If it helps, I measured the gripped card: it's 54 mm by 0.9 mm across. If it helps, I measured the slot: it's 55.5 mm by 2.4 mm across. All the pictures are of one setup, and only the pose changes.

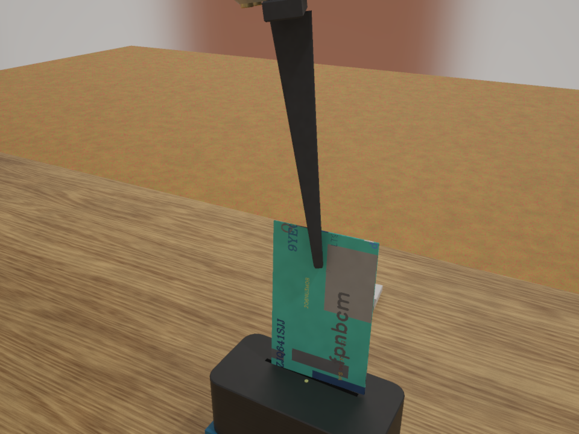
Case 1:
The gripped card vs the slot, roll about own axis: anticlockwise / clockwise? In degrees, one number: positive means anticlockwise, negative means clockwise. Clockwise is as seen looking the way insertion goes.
3
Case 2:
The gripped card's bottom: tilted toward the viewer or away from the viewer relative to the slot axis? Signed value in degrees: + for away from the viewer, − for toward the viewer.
-4
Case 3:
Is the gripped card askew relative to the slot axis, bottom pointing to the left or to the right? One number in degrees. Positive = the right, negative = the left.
-1
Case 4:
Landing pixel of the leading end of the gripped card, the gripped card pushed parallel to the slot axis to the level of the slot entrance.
(316, 379)
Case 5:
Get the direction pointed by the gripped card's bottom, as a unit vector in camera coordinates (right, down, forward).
[-0.03, 0.93, 0.38]
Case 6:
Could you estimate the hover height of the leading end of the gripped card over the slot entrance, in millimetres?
1 mm

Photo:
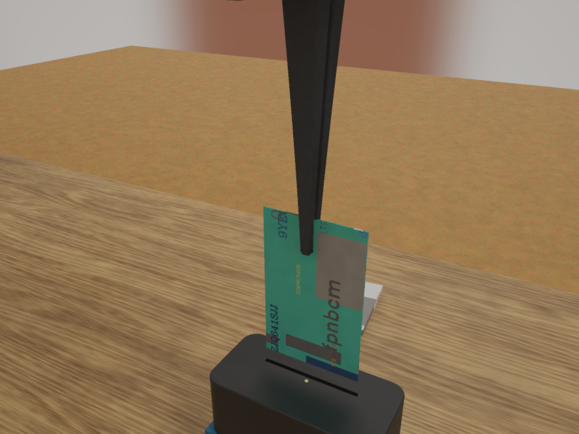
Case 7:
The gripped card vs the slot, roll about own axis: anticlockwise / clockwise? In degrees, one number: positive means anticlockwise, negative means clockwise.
0
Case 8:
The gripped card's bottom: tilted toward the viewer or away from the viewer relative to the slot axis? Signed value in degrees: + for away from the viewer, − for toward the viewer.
0
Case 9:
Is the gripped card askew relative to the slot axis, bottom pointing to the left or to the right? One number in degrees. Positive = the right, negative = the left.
0
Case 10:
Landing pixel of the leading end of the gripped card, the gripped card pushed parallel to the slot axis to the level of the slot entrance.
(309, 376)
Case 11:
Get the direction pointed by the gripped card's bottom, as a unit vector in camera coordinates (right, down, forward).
[0.00, 0.90, 0.44]
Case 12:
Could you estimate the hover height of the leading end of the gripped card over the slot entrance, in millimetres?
9 mm

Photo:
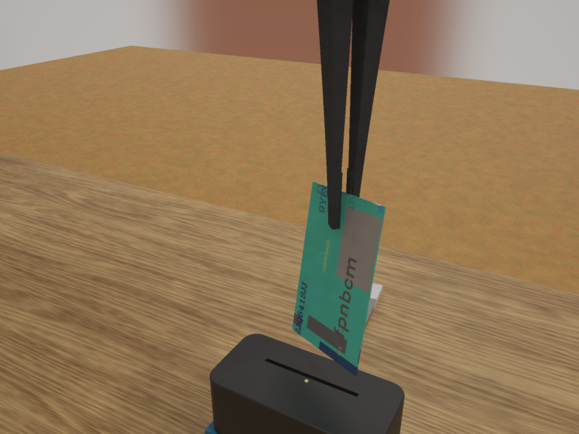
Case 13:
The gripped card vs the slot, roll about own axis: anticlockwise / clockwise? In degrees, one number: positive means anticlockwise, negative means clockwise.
-27
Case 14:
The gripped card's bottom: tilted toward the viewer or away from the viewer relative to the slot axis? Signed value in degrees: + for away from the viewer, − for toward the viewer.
-13
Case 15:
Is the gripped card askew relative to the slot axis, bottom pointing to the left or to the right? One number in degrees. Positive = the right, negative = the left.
-6
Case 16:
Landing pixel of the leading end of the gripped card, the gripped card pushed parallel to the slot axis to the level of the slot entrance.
(321, 373)
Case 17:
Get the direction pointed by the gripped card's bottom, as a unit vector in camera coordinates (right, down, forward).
[-0.13, 0.96, 0.23]
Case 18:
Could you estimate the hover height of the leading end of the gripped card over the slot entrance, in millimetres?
15 mm

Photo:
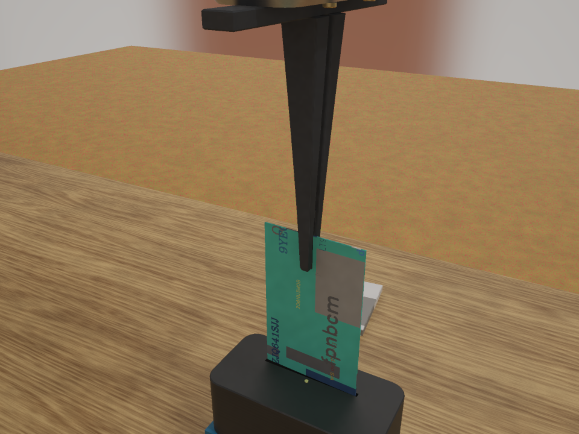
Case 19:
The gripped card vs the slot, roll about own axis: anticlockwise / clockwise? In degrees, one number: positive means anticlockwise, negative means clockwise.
-2
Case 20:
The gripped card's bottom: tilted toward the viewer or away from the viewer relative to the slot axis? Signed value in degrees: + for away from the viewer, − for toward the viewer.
0
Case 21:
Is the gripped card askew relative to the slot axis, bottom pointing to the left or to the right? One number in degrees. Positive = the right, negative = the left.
0
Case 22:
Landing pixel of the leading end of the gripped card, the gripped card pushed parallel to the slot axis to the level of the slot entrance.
(309, 376)
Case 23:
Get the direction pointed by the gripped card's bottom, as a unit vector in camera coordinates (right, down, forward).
[0.00, 0.90, 0.44]
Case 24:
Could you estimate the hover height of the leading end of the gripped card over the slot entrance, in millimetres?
0 mm

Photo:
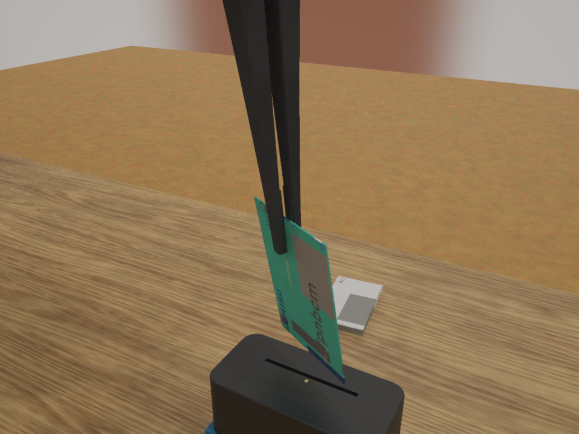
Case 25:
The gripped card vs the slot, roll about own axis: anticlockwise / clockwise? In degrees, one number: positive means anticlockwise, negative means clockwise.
-26
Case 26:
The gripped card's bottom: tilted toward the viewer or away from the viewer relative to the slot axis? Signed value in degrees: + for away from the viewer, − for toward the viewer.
8
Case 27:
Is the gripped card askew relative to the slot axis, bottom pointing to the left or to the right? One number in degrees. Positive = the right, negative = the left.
8
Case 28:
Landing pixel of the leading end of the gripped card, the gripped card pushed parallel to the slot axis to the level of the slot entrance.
(311, 376)
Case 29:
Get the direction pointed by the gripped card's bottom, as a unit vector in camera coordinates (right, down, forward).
[0.15, 0.82, 0.55]
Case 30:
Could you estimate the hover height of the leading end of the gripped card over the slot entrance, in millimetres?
16 mm

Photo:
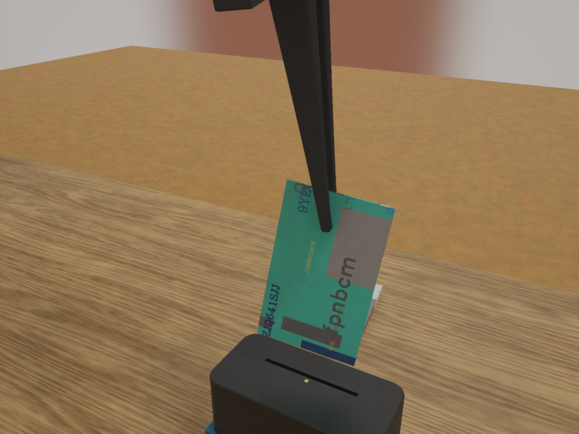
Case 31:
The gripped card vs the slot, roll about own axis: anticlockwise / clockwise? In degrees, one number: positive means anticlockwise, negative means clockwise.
10
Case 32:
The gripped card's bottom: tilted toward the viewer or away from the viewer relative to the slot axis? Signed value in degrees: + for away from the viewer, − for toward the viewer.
-8
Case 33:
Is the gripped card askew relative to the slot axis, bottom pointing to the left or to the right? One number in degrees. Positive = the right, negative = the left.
-10
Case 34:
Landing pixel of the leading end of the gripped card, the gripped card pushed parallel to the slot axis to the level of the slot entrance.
(304, 375)
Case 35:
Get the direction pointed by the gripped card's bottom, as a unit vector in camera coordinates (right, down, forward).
[-0.19, 0.93, 0.30]
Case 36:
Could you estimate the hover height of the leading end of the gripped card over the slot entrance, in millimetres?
18 mm

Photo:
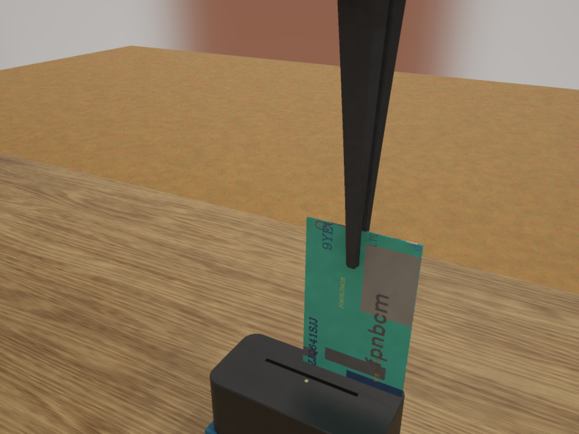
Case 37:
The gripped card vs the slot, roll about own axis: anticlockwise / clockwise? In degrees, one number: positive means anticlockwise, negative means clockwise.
1
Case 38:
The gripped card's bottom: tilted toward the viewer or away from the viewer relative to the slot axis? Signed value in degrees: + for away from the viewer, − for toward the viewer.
1
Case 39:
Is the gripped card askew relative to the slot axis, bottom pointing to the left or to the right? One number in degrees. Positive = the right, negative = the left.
-1
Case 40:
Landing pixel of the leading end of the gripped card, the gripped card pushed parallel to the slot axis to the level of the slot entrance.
(349, 393)
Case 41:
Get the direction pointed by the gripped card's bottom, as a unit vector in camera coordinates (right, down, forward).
[-0.01, 0.89, 0.46]
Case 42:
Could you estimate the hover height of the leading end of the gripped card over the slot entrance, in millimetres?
10 mm

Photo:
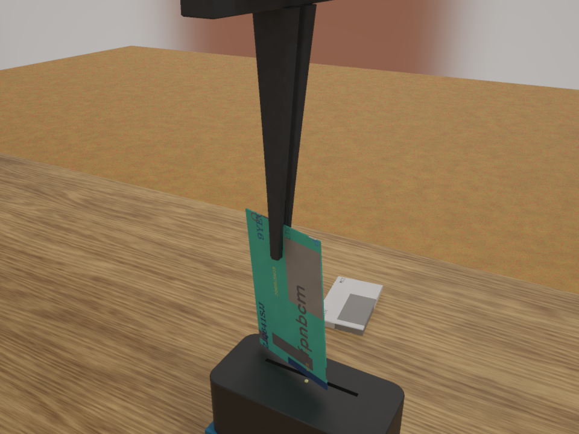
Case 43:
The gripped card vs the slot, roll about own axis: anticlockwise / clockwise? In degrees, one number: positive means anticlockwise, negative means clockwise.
-19
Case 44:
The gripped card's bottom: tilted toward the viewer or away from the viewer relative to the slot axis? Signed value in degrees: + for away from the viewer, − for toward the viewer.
-1
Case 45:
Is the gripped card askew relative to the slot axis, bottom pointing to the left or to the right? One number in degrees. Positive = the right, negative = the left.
4
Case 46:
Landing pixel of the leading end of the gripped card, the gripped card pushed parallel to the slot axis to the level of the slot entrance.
(291, 369)
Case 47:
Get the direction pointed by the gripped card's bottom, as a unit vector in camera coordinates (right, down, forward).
[0.06, 0.90, 0.42]
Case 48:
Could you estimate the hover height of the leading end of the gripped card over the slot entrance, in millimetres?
3 mm
